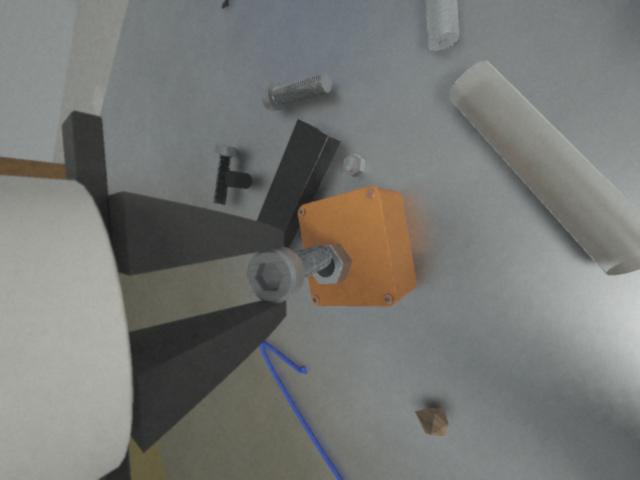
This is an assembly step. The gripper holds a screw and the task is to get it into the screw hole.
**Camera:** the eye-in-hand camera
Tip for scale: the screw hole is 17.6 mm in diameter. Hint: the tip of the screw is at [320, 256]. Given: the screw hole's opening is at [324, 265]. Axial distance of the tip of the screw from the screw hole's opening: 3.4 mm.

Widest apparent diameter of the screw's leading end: 21 px
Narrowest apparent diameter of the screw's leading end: 20 px
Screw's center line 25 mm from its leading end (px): [307, 261]
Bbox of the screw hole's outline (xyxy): [314, 252, 334, 277]
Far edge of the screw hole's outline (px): [314, 267]
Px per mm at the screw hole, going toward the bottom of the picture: 1.4
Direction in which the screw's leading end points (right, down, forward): [0.35, -0.07, 0.93]
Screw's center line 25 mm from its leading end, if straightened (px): [297, 261]

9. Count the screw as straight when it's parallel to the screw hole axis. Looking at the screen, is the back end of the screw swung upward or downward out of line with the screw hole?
downward

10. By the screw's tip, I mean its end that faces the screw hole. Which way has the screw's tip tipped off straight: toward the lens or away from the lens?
Away from the lens, by 16°.

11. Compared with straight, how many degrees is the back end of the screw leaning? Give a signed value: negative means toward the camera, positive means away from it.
-16°
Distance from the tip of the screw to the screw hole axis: 6.5 mm
